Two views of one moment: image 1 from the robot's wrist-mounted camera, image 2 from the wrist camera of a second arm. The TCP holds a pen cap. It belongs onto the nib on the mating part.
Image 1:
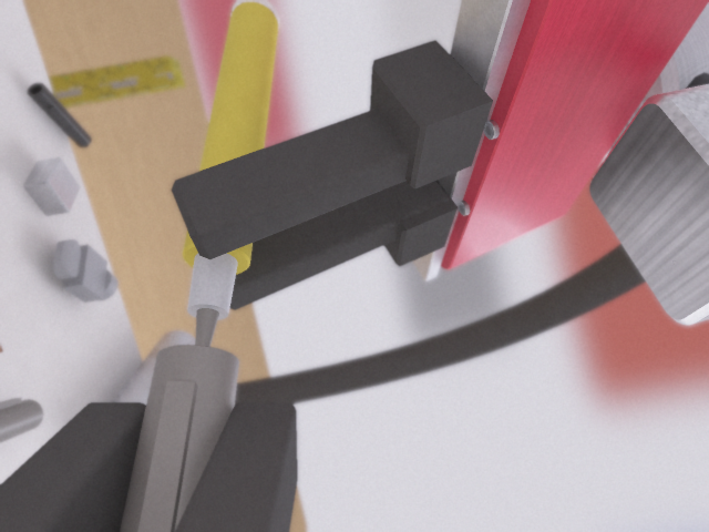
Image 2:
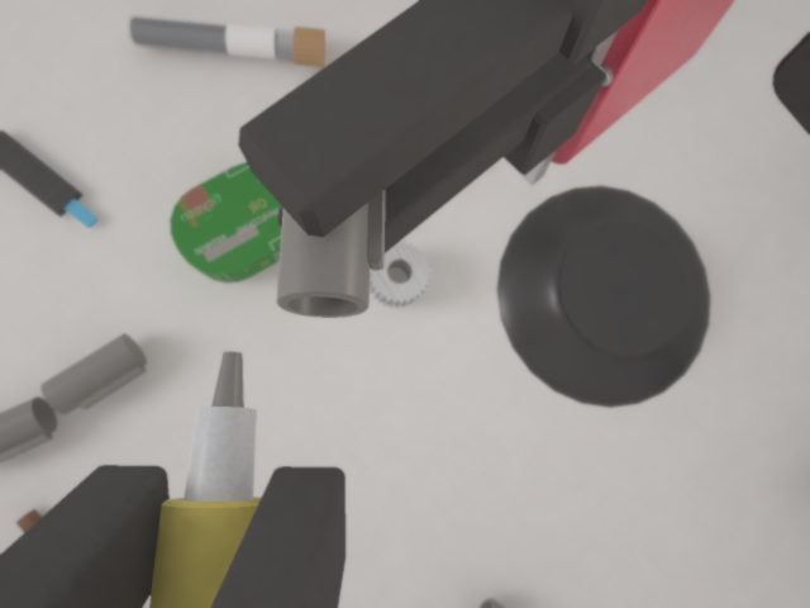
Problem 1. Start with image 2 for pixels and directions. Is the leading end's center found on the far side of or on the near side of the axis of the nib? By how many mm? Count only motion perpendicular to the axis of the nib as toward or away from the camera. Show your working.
Image 2: leading end at (323, 306), nib at (232, 353)
Image 1: leading end at (199, 357), nib at (201, 350)
Let g be the gap along the axis, d the offset away from image 2's camera, and s the offset to the right in image 2
s ≈ 14.6 mm
In image 2 it looks 8.8 mm out along the axis: 0.98 g - 0.17 d + 0.01 s = 8.8
In image 1 it looks -0.3 mm across the axis (right is positive): -0.86 d - 0.51 s = -0.3
Solving: g = 7.4 mm, d = -8.3 mm
So: 8.3 mm to the near side

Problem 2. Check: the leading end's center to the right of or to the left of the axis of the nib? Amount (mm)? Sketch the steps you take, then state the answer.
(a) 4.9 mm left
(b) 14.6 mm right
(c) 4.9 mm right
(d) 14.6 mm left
Leading end at (323, 306), nib at (232, 353)
Gap along the axis ≈ 7.3 mm
Pushed straight on, it lands at (321, 348)
Its miss has a component of 87.6 px right
Scale that way ≈ 5.99 px/mm
Offset = 87.6 / 5.99 = 14.6 mm
So: b

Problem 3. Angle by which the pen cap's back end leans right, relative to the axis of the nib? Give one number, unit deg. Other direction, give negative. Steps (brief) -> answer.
Leading end at (323, 306)
10 mm back along its center line: (325, 251)
If it were straight, that would be at (325, 251)
The difference has a component of 0.0 px left
At about 5.74 px/mm, that's 0.0 / 5.74 = 0.0 mm
Its back end leans asin(0.0 / 10) = 0° that way
So: 0
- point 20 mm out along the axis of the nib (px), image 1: (187, 440)
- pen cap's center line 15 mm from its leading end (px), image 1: (186, 437)
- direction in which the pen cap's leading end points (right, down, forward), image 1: [0.00, -0.87, 0.50]
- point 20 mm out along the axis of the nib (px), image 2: (242, 246)
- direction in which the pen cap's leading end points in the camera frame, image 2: [-0.01, 0.96, -0.27]
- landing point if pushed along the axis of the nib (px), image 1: (204, 323)
